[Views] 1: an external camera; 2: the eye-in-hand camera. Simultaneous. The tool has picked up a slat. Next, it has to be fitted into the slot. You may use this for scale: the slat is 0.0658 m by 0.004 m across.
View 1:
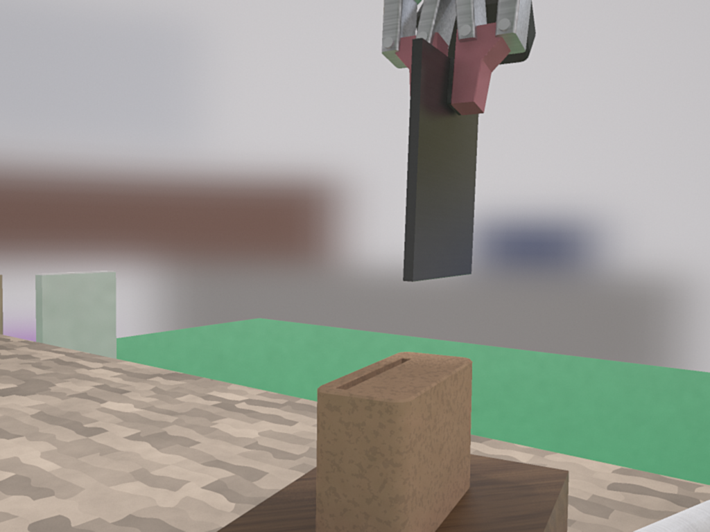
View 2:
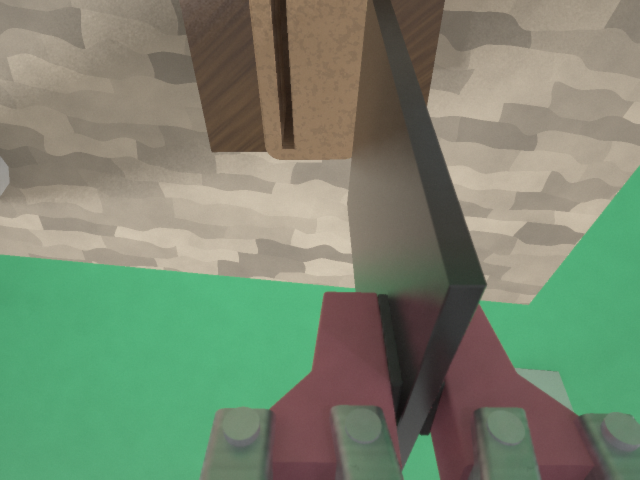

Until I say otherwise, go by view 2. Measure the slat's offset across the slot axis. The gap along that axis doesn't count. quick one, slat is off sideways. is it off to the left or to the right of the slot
to the right
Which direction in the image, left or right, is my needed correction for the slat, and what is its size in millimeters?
Left, 24.7 mm
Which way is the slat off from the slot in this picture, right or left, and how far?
Right, 24.7 mm
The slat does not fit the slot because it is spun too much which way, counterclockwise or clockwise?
clockwise
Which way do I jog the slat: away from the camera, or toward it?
away
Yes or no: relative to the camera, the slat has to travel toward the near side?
No
